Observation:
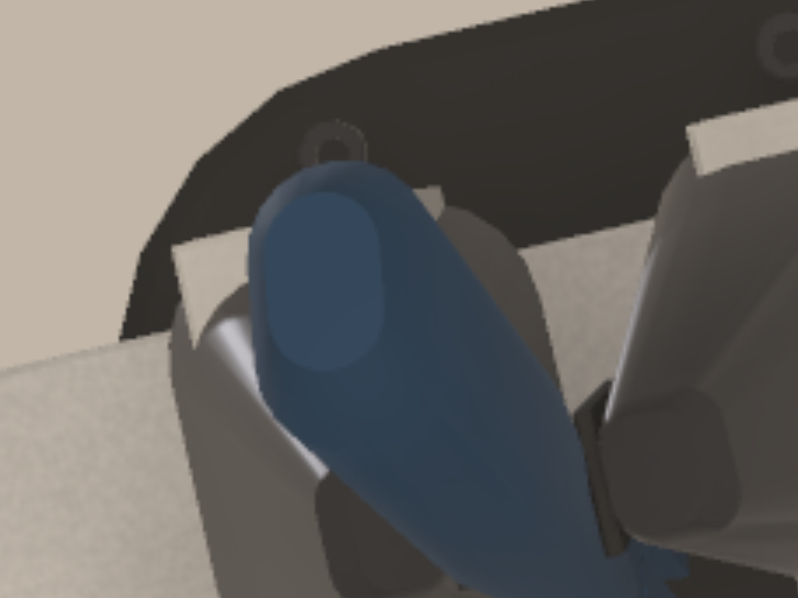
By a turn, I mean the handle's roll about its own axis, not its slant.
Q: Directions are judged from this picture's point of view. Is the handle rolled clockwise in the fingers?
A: Yes
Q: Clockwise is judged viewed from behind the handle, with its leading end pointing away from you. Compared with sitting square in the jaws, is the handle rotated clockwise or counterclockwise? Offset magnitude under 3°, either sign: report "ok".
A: Counterclockwise
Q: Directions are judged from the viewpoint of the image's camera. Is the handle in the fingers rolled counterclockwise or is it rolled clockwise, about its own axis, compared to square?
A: Clockwise
